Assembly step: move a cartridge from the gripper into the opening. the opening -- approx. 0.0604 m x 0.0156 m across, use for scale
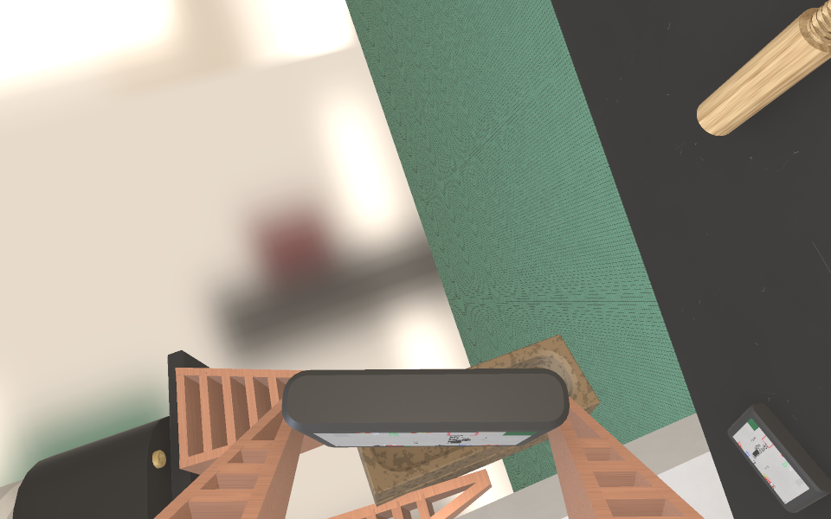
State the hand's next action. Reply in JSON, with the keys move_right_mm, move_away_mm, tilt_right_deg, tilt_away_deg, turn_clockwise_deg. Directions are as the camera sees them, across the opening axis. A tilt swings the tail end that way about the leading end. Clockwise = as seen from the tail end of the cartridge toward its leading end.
{"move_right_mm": 12.2, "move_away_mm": 10.5, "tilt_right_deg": -1, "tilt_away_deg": 11, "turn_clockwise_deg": -21}

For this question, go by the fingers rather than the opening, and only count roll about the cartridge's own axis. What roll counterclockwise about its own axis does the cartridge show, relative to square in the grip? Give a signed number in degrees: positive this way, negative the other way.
0

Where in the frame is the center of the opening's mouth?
(475, 406)

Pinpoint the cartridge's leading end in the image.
(425, 423)

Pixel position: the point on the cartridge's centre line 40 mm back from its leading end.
(425, 398)

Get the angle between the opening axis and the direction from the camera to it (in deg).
21°

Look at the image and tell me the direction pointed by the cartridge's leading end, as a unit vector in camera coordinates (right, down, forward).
[0.01, 0.41, 0.91]

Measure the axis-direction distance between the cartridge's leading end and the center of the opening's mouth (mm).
6.8 mm

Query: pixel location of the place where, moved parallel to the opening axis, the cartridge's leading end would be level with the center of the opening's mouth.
(424, 431)

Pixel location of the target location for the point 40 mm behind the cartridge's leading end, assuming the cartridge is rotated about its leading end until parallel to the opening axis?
(433, 360)
